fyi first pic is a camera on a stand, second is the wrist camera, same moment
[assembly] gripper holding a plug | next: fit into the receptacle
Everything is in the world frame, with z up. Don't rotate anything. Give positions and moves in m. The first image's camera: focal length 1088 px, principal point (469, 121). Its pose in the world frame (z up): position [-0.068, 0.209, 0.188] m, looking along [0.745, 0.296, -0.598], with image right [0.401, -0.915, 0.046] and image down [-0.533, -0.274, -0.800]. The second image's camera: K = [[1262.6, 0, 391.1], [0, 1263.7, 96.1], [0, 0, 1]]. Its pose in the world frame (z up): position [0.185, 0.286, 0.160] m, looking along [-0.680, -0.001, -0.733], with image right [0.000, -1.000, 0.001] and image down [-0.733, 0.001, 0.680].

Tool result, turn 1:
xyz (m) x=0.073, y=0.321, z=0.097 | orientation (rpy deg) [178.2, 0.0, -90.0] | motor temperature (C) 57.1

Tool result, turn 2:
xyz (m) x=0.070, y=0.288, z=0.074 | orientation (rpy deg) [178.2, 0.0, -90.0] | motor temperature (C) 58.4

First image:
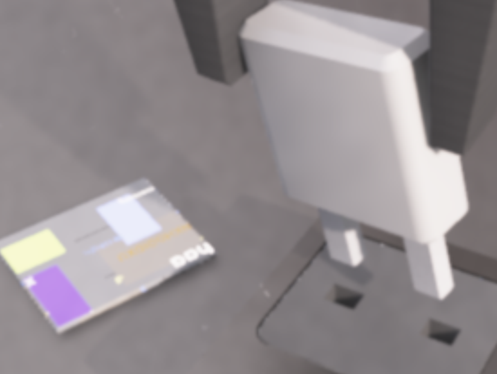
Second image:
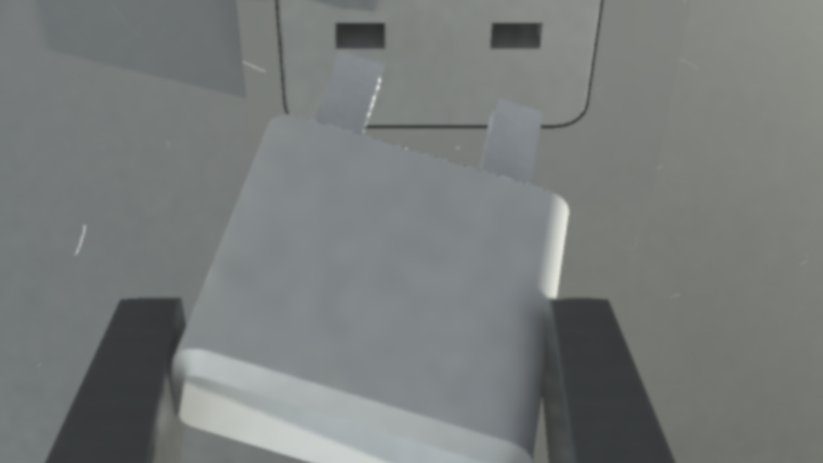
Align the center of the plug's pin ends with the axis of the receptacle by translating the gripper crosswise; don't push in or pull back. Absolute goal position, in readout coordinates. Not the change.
x=0.070, y=0.288, z=0.074
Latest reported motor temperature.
58.4 C
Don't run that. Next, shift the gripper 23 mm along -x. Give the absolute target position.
x=0.047, y=0.288, z=0.074
